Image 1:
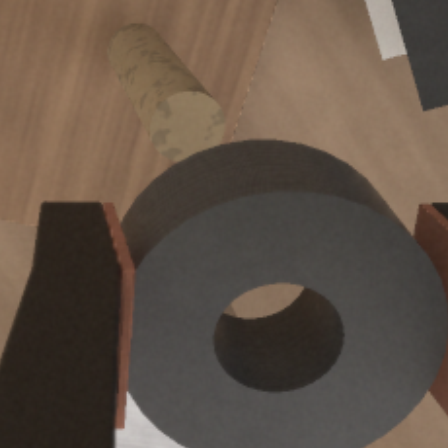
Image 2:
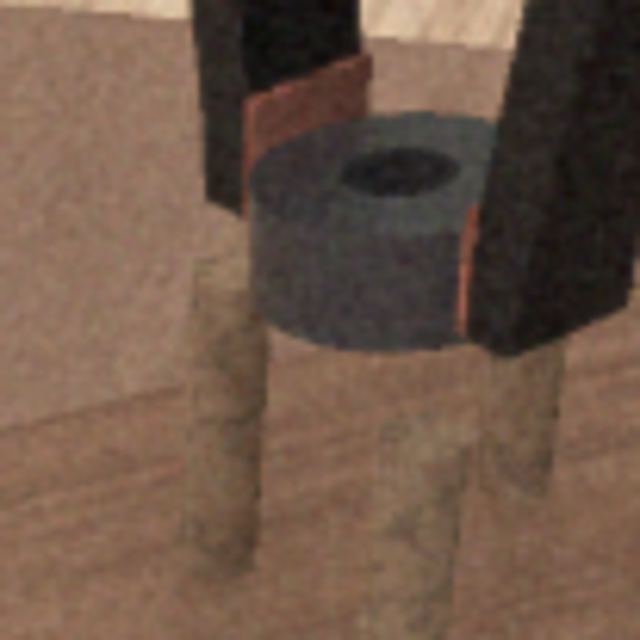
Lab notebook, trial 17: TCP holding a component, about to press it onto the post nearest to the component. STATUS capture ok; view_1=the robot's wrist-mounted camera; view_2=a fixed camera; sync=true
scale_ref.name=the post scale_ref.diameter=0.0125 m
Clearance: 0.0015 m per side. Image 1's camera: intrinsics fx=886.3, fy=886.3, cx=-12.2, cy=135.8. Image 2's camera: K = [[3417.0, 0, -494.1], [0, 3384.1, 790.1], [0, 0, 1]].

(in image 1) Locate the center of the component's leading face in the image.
(252, 270)

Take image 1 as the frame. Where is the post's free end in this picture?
(187, 127)

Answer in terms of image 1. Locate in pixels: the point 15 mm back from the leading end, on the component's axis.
(275, 330)

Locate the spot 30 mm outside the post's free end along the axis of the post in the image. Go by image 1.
(235, 198)

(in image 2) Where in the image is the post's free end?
(424, 435)

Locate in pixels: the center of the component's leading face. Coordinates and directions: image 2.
(400, 287)

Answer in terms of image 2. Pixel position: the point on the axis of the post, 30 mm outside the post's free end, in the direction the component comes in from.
(443, 247)

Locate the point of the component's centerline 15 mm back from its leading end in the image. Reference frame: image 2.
(399, 185)

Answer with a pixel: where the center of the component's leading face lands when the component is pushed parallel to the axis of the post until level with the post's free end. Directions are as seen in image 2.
(382, 471)

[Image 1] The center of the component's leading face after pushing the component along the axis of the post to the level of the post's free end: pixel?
(203, 189)

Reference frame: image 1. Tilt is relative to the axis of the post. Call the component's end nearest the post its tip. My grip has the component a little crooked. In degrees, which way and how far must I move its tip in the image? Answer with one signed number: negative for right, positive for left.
5.3°

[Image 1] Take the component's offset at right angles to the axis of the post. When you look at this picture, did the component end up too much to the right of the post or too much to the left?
right

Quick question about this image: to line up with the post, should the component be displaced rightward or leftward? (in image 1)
It should be displaced leftward.

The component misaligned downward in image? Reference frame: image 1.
Yes
